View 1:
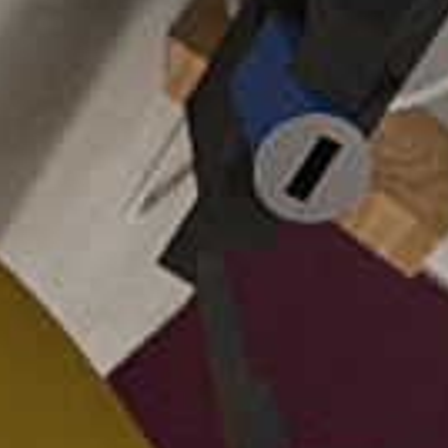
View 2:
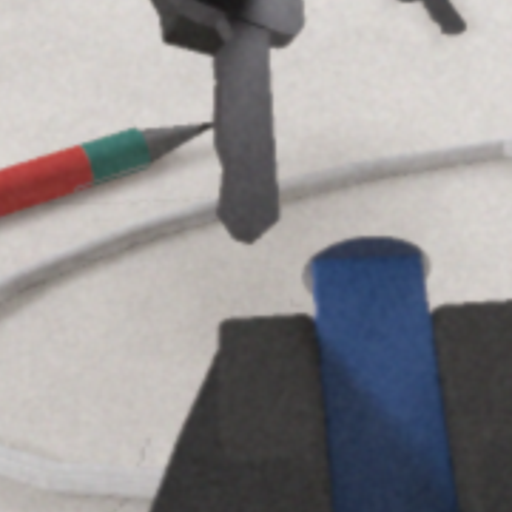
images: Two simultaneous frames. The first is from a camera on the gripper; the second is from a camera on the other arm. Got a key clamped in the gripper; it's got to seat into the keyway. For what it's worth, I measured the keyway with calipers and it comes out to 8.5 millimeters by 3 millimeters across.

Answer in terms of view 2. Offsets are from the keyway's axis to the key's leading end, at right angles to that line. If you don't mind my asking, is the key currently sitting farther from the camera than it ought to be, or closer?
farther
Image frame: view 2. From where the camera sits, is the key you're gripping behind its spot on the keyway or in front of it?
Behind
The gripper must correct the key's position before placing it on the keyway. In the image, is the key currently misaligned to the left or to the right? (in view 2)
To the left
